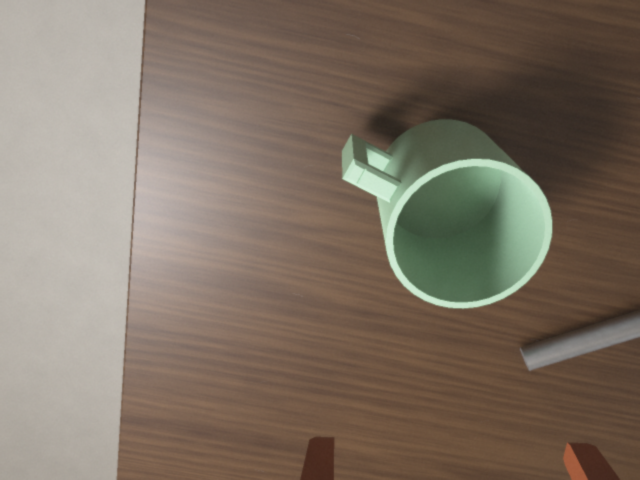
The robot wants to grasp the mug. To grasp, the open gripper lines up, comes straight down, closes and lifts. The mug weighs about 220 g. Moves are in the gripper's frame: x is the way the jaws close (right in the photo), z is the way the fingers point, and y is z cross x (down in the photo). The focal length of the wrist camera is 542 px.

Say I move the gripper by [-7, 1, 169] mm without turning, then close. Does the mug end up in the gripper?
Yes.

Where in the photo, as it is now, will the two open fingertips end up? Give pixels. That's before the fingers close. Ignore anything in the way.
[324, 219] and [439, 220]

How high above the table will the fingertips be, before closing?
54 mm

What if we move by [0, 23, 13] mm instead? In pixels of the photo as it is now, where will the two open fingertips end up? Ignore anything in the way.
[333, 467] and [536, 473]

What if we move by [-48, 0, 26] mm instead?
[190, 381] and [387, 385]
